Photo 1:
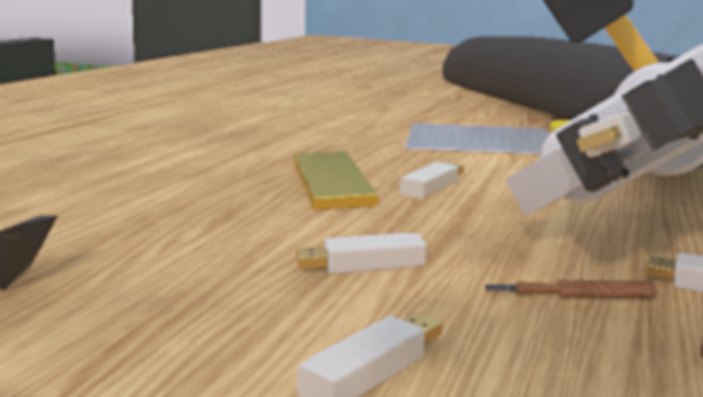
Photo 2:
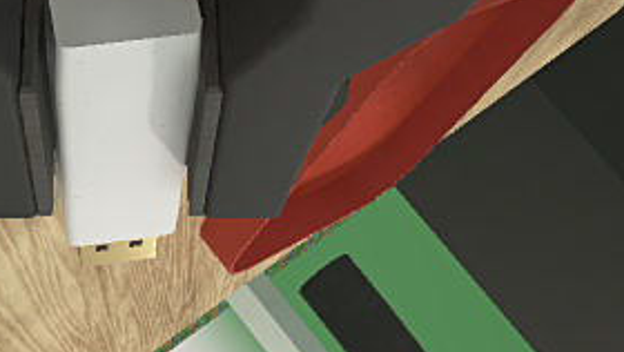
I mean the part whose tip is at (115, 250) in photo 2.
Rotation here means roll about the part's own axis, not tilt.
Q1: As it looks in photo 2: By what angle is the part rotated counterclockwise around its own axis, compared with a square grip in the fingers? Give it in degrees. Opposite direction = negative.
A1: 9

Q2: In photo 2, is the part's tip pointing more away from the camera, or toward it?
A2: away

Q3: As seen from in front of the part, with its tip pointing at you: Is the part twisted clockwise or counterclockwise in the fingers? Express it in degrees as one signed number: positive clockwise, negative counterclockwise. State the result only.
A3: 9

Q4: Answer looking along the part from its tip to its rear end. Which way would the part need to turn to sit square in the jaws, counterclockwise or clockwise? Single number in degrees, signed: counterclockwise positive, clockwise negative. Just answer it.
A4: 9
